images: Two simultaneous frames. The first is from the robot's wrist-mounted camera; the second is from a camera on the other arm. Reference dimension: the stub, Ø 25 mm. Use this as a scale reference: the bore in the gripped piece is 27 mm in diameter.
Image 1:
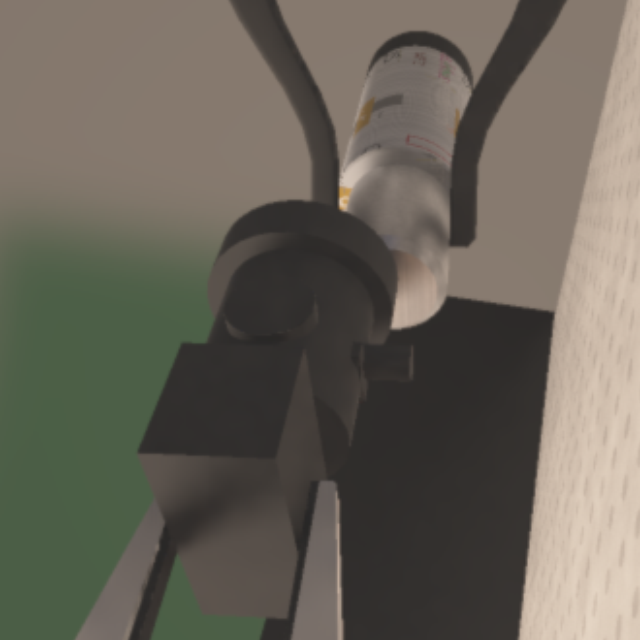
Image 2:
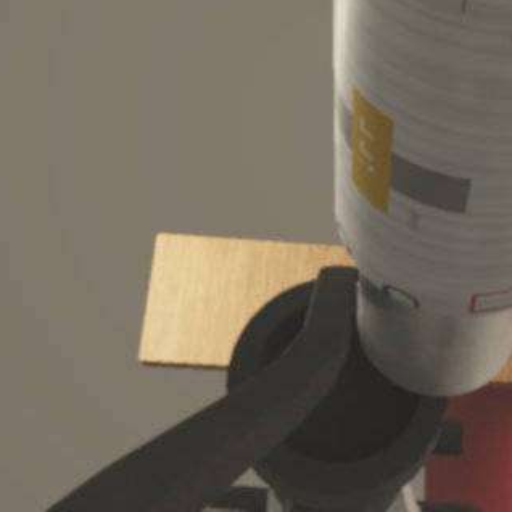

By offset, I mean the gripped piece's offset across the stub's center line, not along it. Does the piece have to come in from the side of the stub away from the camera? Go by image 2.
No
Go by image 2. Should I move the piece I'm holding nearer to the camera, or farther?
I should move it farther.
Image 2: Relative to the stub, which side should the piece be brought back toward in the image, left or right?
Right
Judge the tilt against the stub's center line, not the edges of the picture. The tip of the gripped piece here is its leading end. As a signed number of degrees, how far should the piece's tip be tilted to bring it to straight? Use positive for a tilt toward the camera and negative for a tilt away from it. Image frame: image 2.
-3°
